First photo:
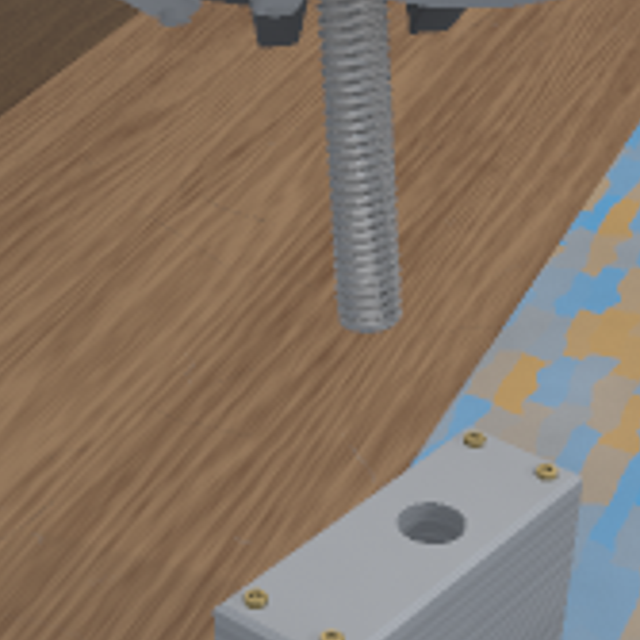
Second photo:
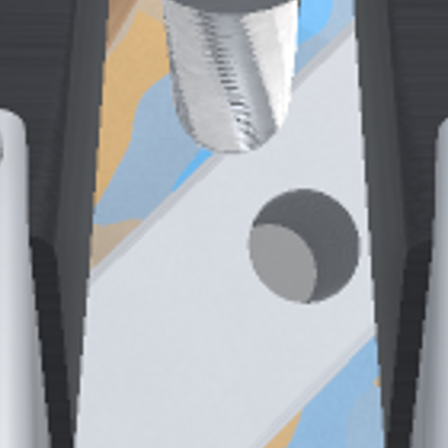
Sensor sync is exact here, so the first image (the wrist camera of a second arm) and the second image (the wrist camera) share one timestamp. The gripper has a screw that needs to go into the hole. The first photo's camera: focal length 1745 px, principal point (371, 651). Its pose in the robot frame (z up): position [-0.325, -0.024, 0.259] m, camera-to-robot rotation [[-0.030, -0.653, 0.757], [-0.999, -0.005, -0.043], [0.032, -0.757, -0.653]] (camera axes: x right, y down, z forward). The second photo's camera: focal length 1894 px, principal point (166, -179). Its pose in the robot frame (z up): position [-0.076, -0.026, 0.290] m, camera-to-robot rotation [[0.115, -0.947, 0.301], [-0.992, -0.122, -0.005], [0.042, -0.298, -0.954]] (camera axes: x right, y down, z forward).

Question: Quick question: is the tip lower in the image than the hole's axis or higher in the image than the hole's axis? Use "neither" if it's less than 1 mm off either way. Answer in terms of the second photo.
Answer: Higher
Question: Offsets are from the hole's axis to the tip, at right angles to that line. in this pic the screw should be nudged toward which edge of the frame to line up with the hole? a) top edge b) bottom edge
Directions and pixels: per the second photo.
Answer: b
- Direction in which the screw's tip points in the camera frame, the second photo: [0.03, 0.37, 0.93]
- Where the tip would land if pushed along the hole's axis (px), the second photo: (207, 149)
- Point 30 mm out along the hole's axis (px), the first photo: (440, 390)
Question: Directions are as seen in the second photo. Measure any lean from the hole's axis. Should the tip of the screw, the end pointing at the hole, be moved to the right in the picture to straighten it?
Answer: No
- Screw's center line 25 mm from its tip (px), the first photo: (362, 188)
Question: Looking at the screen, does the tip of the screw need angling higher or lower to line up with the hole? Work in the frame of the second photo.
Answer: Higher
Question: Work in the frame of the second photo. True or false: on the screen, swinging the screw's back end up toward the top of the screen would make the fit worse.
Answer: True
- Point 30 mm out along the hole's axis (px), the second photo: (336, 221)
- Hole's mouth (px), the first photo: (431, 523)
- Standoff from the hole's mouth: 38.9 mm
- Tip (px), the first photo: (369, 319)
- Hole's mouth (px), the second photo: (304, 245)
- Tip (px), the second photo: (230, 99)
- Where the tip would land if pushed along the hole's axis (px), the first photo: (363, 492)
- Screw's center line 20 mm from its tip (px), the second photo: (231, 49)
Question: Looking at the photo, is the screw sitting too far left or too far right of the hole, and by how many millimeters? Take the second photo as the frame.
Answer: Too far left, 11.7 mm
